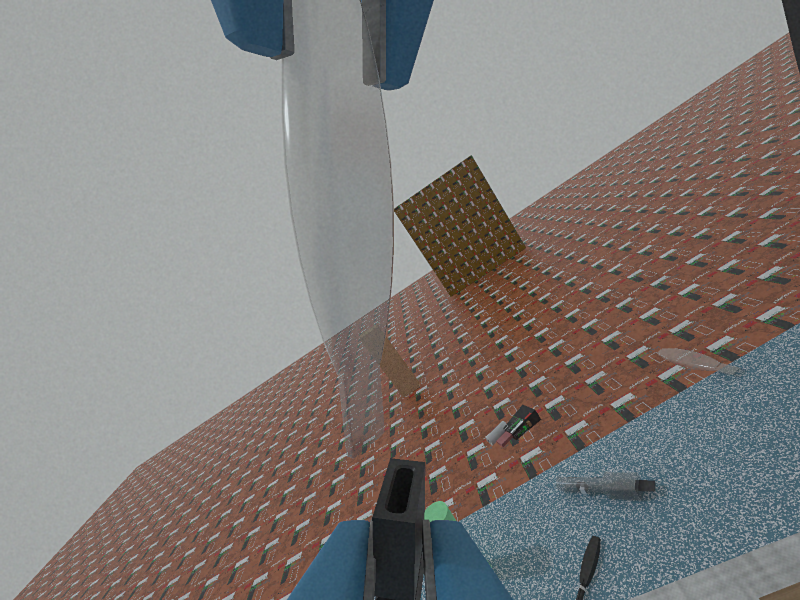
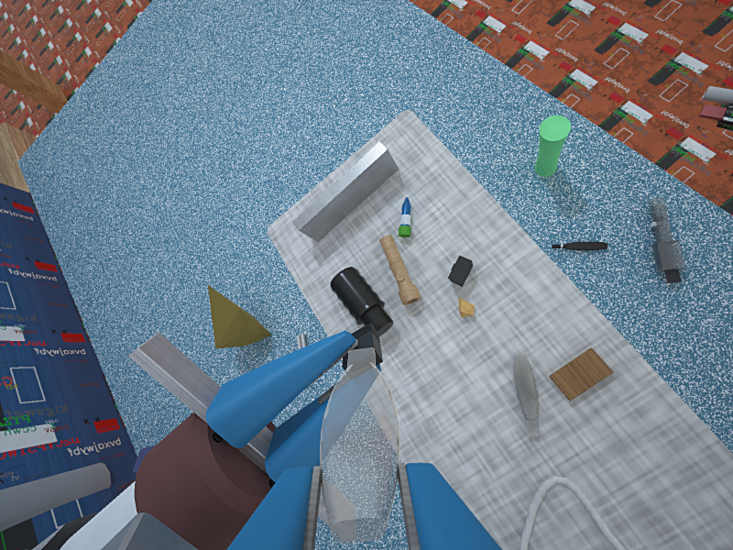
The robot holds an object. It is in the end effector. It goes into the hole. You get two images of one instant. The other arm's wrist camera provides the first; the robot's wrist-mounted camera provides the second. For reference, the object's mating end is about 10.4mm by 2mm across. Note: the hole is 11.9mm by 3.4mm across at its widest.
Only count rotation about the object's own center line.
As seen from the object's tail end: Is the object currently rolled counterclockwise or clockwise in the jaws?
counterclockwise
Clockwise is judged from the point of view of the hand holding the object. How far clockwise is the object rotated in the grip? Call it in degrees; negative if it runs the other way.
-7
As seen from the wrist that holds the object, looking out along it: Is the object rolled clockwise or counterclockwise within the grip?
counterclockwise
